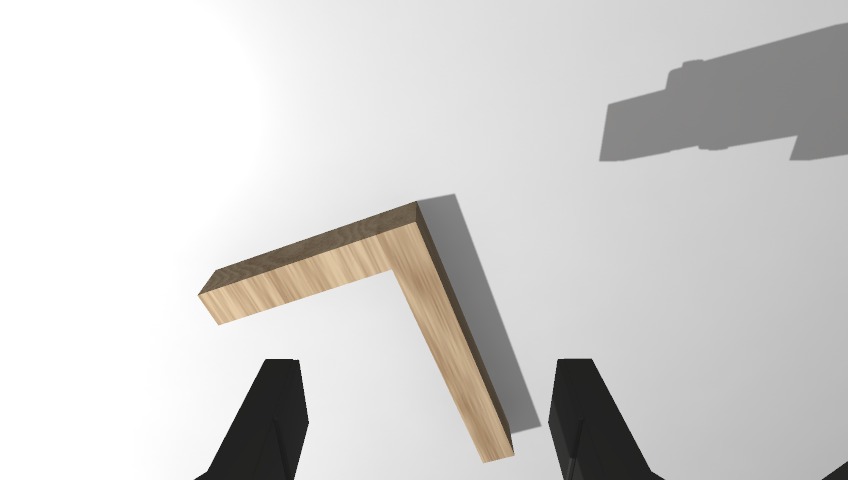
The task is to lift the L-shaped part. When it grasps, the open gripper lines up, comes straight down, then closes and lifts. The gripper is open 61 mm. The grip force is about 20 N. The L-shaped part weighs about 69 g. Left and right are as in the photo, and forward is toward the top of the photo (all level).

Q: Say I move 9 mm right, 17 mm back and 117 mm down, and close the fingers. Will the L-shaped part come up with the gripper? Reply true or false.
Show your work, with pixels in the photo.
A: Open fingertips: [381, 236] and [512, 235]
Their height above the table: 16 mm
Way in: a finger hits the L-shaped part at [379, 263].
Answer: false

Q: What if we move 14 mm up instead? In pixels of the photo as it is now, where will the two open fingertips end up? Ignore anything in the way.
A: [291, 437] and [566, 437]

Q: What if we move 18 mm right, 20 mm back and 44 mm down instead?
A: [392, 342] and [571, 342]

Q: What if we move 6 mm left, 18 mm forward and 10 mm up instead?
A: [255, 364] and [543, 364]

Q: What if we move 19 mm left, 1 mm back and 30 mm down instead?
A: [262, 322] and [465, 321]
